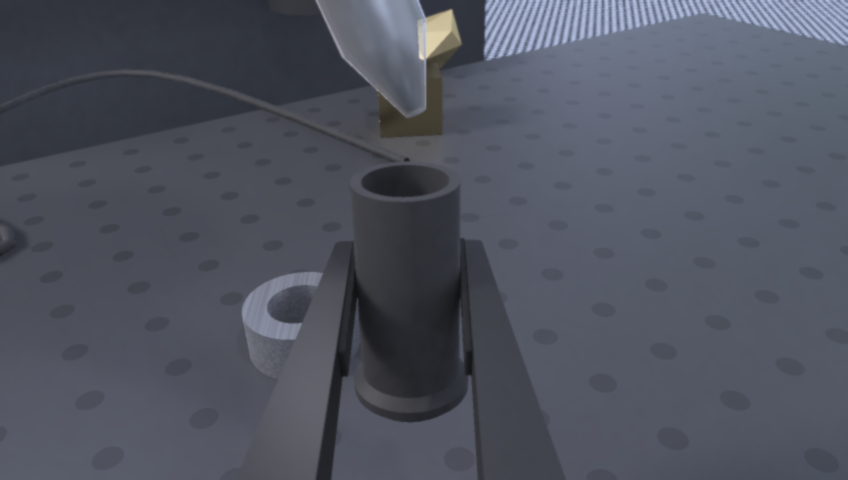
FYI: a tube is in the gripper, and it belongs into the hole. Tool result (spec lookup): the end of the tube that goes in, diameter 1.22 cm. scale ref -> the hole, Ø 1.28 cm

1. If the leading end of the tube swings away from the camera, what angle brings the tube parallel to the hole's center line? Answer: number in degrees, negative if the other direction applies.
1
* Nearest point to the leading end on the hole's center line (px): [403, 115]
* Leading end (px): [415, 112]
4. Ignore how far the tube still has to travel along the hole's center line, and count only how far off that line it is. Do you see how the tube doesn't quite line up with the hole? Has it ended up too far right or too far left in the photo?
It's ended up too far right.
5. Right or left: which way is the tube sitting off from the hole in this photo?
right
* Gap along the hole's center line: 9 mm
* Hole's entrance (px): [405, 180]
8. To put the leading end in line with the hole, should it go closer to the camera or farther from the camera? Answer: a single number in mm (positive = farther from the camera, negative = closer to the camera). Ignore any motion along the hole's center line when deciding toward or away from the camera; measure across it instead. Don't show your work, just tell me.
-1
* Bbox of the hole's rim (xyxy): [360, 165, 449, 197]
